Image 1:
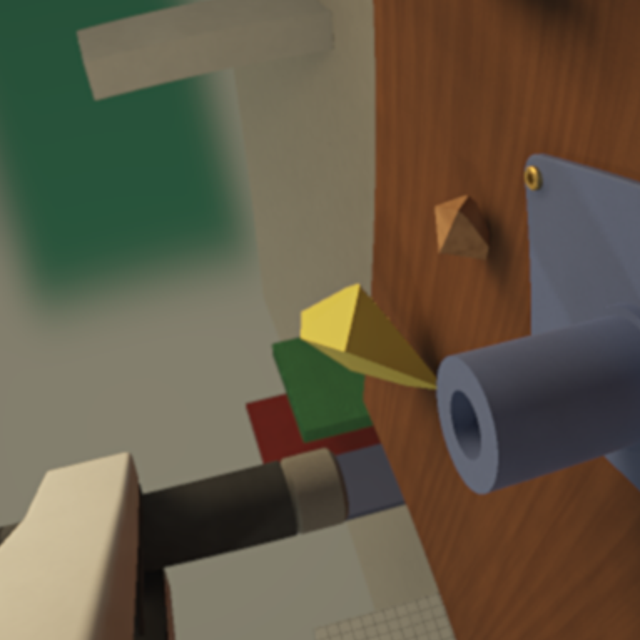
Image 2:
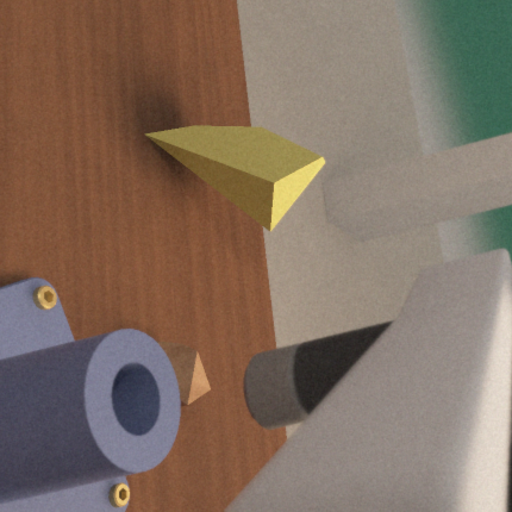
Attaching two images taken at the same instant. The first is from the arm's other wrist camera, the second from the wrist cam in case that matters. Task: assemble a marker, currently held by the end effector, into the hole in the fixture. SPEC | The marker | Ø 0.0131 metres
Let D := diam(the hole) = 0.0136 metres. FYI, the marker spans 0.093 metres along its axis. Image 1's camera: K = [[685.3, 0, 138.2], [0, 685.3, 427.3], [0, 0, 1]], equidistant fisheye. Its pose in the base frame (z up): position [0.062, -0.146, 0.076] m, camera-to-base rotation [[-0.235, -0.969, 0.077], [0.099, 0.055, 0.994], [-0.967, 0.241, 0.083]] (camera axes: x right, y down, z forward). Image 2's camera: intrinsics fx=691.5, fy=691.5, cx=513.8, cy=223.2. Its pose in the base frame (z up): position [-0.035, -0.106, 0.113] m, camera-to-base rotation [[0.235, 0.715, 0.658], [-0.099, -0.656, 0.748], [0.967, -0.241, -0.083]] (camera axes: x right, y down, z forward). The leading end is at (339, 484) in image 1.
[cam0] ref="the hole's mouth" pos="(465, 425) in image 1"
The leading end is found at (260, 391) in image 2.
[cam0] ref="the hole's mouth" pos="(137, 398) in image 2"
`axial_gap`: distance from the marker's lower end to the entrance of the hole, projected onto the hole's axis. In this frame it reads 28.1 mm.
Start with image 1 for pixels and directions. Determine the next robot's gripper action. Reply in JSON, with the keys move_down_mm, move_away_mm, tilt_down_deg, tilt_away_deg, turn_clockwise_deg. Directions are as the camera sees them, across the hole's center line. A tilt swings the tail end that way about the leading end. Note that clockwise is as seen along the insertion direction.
{"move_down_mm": -4.2, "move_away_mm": 8.2, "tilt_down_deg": 0, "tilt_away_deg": 0, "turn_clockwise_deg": 0}
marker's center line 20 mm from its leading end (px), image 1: (224, 513)
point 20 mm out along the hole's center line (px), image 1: (367, 452)
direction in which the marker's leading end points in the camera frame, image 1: [0.97, -0.24, -0.08]
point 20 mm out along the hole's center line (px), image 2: (237, 374)
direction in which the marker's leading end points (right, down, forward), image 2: [-0.97, 0.24, 0.08]
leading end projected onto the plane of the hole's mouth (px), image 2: (109, 427)
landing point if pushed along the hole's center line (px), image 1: (487, 443)
